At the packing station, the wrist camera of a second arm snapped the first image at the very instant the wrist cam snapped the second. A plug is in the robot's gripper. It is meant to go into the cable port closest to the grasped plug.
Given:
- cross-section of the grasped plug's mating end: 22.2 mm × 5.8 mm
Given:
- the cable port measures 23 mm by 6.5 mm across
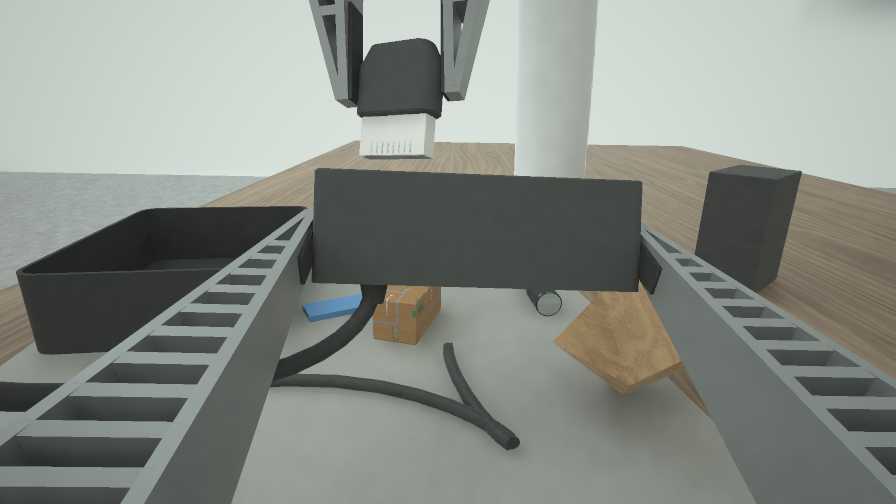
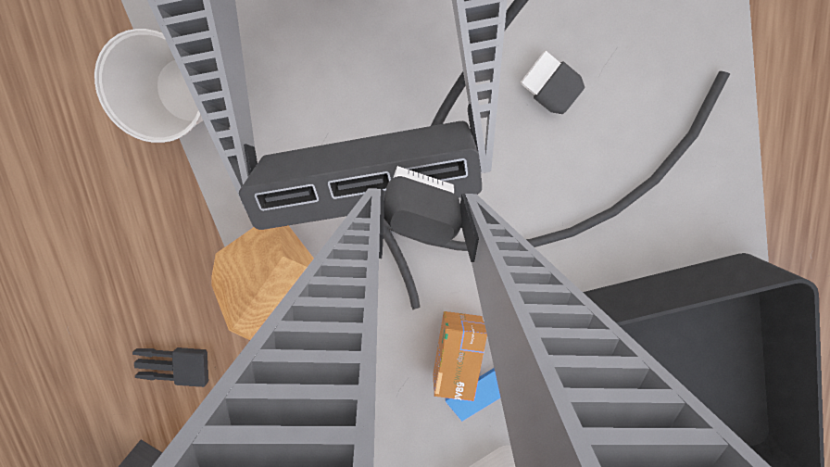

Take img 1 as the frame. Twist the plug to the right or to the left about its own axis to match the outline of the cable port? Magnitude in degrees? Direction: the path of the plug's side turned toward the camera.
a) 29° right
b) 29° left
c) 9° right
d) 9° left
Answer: a
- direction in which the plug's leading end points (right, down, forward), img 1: [-0.07, 1.00, 0.02]
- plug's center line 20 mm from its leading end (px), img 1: (400, 89)
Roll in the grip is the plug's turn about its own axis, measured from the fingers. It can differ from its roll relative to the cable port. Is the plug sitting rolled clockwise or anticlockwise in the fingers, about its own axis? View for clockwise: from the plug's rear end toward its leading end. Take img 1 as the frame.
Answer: clockwise
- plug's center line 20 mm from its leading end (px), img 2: (422, 208)
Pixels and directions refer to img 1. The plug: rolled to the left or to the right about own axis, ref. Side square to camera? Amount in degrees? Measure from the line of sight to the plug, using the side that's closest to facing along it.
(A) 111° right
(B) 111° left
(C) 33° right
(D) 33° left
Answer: D
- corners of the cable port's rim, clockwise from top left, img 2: (404, 170), (464, 160), (466, 175), (407, 185)
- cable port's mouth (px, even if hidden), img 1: (377, 173)
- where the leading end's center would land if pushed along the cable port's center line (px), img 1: (394, 174)
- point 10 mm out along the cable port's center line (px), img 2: (437, 184)
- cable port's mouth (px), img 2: (435, 172)
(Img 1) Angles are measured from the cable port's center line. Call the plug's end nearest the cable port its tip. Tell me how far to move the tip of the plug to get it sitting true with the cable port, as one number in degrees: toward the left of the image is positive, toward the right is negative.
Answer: -2°
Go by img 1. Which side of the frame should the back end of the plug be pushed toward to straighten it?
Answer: Left
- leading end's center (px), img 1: (395, 157)
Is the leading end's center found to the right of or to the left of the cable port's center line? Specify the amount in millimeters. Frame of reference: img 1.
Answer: right, 5.1 mm
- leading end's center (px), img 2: (423, 181)
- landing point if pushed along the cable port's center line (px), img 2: (422, 176)
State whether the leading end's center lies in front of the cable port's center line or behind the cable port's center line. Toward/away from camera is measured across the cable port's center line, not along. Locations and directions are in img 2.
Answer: behind
